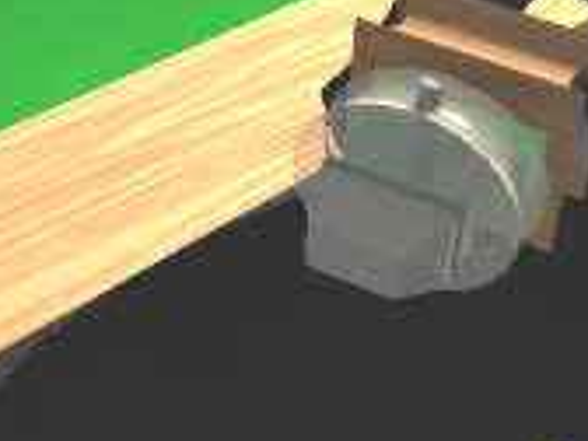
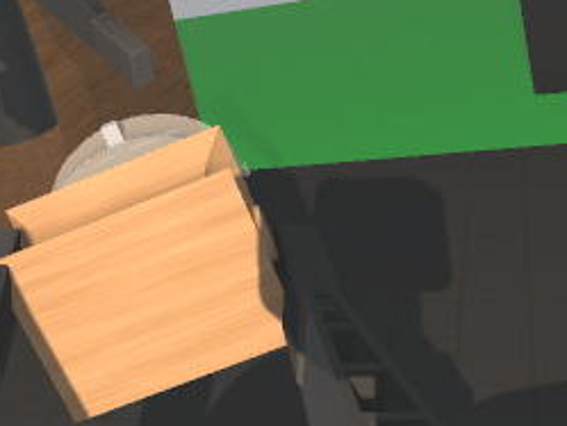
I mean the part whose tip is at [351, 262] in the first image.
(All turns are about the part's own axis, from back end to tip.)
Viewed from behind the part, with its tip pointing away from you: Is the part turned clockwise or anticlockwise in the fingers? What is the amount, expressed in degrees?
Anticlockwise, 23°

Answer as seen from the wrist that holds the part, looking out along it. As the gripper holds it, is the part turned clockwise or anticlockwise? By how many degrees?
Anticlockwise, 23°

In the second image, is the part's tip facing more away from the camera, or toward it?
Away

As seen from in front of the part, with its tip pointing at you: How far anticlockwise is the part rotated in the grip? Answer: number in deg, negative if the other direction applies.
-23
